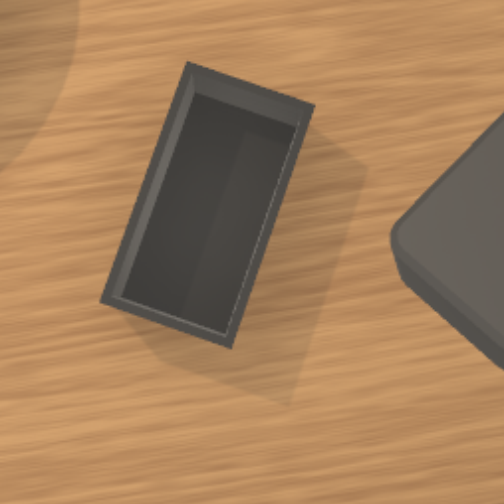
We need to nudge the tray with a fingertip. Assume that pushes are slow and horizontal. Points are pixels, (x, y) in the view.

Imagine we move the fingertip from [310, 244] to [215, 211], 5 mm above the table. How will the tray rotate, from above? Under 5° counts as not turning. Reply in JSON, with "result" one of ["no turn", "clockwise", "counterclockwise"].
{"result": "no turn"}
